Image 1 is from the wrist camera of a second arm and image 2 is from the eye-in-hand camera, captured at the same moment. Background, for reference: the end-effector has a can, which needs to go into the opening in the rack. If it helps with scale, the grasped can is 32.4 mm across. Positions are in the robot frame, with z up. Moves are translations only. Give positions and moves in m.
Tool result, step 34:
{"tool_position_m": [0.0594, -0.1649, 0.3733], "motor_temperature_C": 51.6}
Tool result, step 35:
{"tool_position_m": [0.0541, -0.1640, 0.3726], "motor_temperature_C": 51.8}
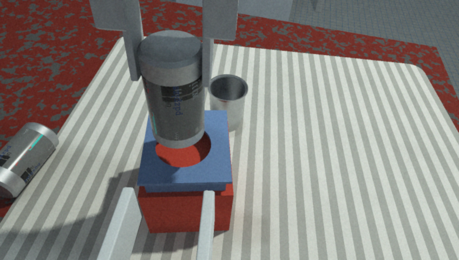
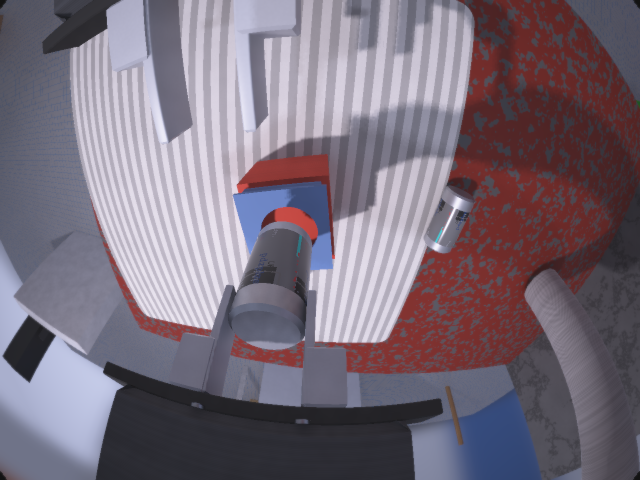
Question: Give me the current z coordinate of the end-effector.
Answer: 0.3726
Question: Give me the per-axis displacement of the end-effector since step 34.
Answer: [-0.0053, 0.0009, -0.0007]
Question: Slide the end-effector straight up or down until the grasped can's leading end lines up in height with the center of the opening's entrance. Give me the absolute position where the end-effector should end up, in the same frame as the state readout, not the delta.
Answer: [0.0541, -0.1640, 0.3508]
